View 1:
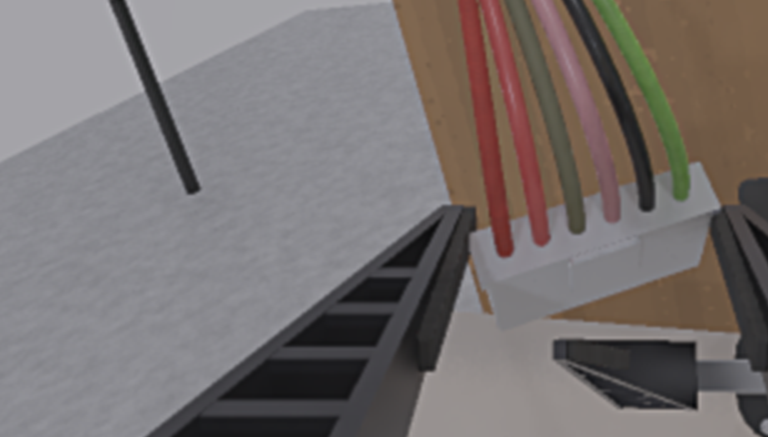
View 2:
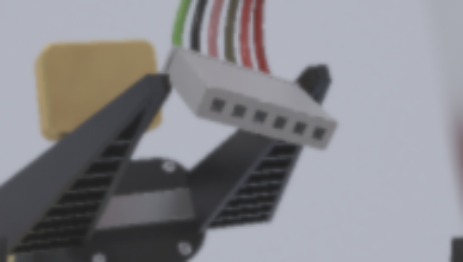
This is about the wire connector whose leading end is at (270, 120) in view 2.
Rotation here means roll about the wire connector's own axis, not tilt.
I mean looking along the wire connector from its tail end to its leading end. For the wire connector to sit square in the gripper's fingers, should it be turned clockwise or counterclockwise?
Clockwise
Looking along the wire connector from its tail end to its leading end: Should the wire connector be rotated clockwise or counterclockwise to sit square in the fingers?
Clockwise
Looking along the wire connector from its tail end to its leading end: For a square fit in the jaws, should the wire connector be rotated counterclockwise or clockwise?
Clockwise
